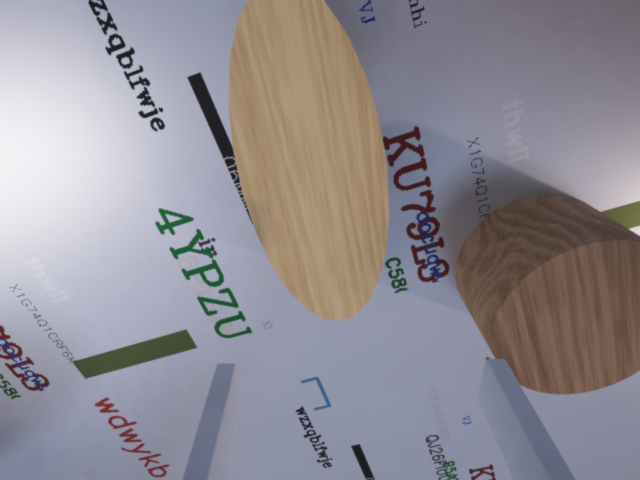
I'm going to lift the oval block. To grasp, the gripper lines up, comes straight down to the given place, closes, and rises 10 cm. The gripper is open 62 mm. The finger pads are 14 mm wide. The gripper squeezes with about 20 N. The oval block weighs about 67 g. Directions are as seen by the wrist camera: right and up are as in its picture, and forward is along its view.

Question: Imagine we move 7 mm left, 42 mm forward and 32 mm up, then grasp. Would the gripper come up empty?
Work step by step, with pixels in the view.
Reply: Open fingertips: [242, 252] and [414, 249]
Their height above the table: 18 mm
Way in: clear.
The fingers overlap it by 13 mm from their tips.
Width at the pads: 38 mm
Once gripped, the pads press on it about 15° from head-on.
Weight: about 67 g
Center of mass: [314, 166], 31 mm horizontally from the middle of where it's gripped
The pads can hold that.
Answer: No

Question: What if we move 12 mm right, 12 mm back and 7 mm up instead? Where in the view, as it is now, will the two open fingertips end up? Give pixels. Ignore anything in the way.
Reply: [282, 369] and [555, 364]
